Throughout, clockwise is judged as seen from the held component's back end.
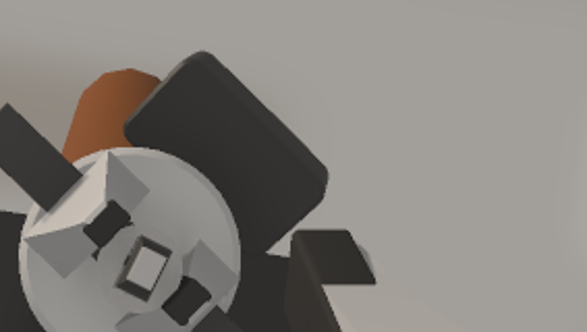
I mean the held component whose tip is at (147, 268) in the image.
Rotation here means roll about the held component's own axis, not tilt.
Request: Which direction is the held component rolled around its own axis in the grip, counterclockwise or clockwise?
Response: Clockwise
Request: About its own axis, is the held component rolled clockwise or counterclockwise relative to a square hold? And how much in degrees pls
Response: Clockwise, 17.5°
